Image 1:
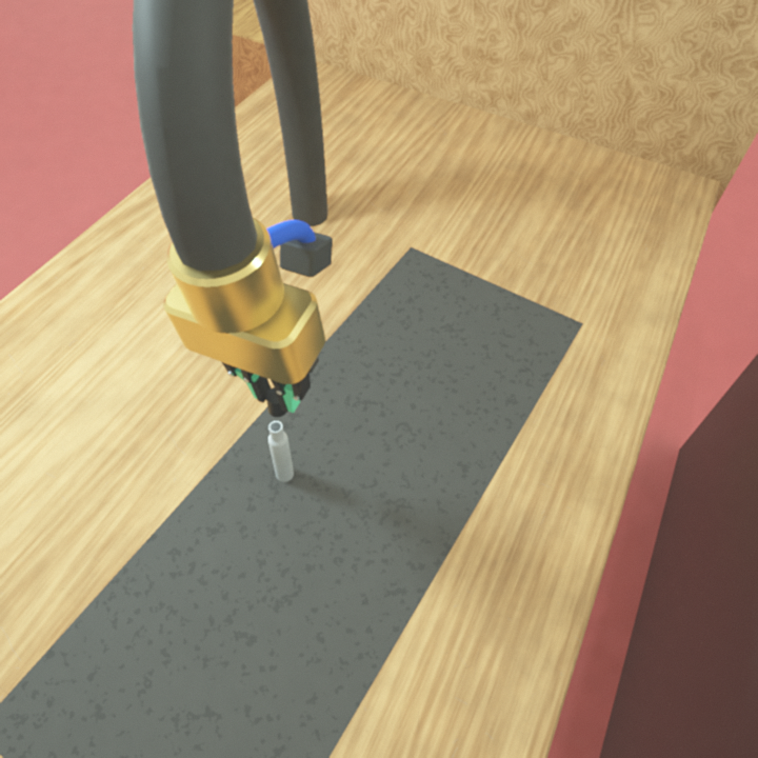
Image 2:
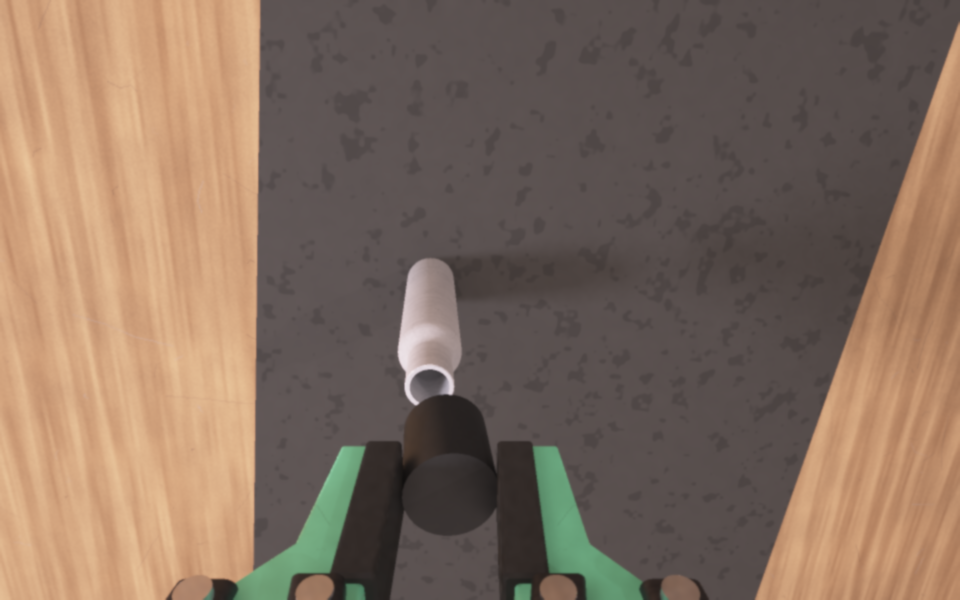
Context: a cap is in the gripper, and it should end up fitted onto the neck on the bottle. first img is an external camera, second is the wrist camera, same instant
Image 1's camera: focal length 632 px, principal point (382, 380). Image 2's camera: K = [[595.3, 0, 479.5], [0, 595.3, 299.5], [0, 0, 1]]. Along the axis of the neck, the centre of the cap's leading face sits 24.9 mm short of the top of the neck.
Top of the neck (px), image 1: (275, 426)
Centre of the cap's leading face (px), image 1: (277, 409)
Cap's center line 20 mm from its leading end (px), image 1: (276, 396)
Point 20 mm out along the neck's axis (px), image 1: (273, 414)
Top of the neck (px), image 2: (429, 387)
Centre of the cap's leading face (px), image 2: (444, 429)
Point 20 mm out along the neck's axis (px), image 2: (429, 431)
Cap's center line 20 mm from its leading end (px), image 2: (450, 491)
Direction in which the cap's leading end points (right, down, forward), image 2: [-0.11, -0.32, 0.94]
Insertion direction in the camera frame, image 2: [-0.08, -0.33, 0.94]
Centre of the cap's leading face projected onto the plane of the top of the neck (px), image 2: (442, 375)
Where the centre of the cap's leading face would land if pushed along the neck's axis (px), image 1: (280, 425)

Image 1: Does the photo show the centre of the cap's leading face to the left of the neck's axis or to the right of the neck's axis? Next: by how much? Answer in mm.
Right, 4.6 mm

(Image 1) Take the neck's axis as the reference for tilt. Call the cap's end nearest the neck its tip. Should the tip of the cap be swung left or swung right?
It should be swung right.

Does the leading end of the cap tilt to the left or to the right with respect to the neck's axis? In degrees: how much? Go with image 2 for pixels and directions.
Left, 1.8°

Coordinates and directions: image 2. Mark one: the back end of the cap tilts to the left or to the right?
right

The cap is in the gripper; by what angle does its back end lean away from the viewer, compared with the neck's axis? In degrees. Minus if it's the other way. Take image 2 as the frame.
-0.5
